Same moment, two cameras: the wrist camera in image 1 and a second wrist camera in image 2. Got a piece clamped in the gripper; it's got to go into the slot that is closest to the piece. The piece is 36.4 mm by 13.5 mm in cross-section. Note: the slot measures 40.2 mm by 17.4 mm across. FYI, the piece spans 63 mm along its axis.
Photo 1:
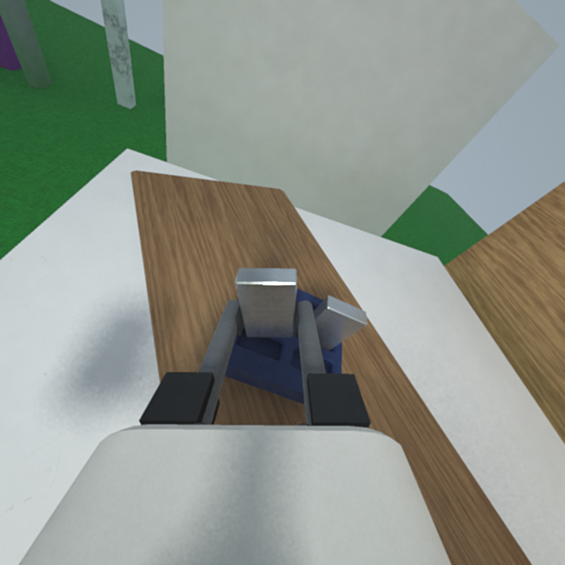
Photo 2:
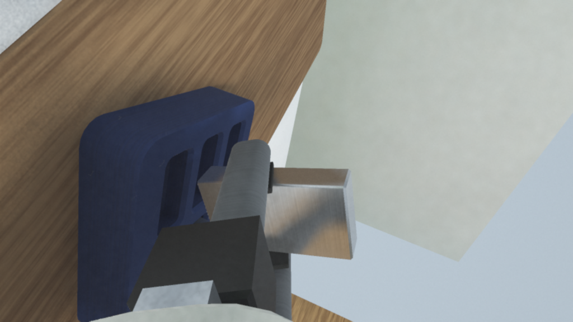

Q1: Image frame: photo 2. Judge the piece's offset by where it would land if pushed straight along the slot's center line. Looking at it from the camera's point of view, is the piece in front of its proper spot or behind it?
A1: behind
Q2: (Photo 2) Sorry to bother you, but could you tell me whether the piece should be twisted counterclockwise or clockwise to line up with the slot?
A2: Clockwise
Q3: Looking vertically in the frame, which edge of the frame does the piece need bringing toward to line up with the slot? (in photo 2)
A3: The bottom edge
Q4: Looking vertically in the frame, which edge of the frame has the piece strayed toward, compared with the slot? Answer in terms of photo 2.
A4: The top edge
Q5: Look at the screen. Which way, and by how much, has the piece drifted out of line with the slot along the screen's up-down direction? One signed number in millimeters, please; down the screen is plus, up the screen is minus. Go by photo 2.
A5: -2.0 mm
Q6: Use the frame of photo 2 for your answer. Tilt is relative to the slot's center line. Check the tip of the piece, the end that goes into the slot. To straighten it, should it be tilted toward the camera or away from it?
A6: Toward the camera
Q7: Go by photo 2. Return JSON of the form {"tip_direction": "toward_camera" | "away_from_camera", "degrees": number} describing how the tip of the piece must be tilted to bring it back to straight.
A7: {"tip_direction": "toward_camera", "degrees": 13}
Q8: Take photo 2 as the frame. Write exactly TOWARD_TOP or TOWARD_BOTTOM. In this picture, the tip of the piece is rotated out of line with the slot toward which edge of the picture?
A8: TOWARD_BOTTOM
